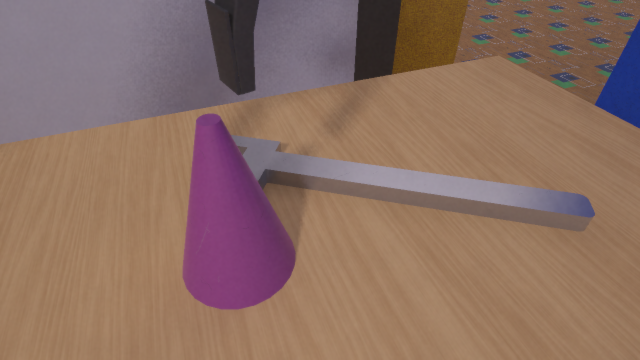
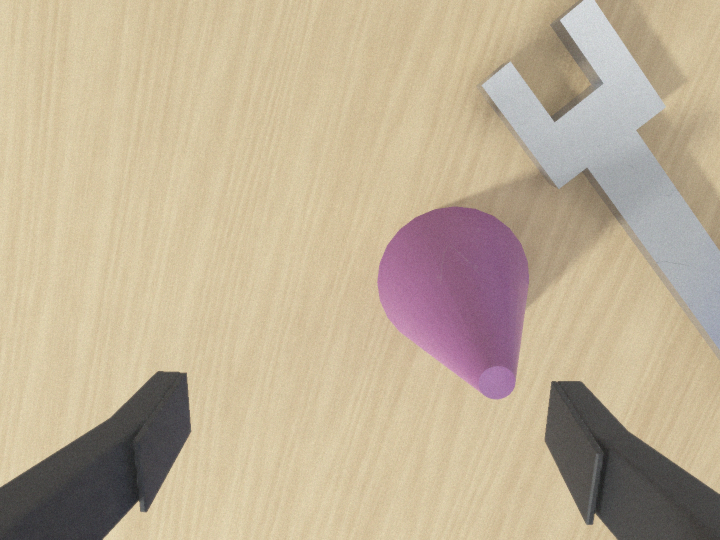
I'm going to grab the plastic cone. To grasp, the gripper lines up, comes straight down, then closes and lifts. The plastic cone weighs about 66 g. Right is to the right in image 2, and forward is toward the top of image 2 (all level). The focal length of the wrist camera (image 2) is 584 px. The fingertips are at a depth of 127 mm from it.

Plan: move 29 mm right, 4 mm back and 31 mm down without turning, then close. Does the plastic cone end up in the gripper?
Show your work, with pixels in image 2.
Open fingertips: [332, 358] and [621, 365]
Their height above the table: 58 mm
Way in: clear.
The fingers overlap it by 21 mm from their tips.
Width at the pads: 20 mm
Once gripped, the pads press on it about 15° from head-on.
Weight: about 66 g
Center of mass: [462, 302], 3 mm horizontally from the middle of where it's gripped
The pads can hold that.
Answer: Yes
